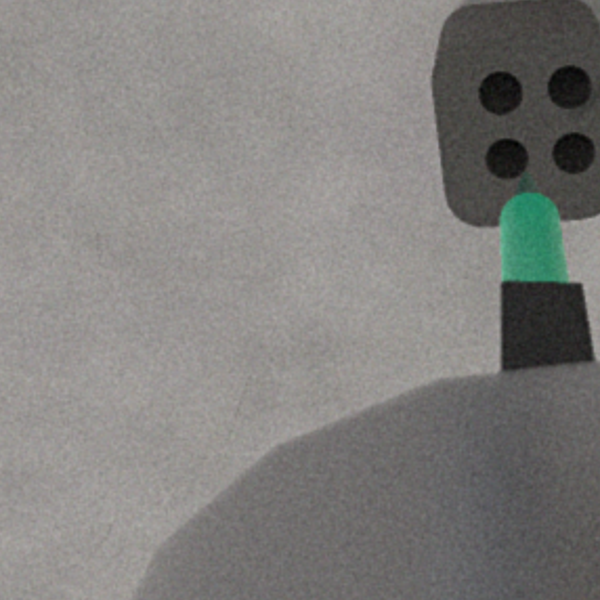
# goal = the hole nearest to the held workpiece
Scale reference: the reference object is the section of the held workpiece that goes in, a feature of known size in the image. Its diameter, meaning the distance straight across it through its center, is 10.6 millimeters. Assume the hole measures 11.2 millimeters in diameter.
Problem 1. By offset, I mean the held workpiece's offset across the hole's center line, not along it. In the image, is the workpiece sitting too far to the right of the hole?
Yes
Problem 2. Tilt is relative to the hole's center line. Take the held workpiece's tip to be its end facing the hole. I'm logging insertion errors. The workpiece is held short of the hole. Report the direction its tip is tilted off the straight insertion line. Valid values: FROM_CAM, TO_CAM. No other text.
FROM_CAM
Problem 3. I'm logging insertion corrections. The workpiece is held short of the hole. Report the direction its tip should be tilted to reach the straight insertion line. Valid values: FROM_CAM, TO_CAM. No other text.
TO_CAM
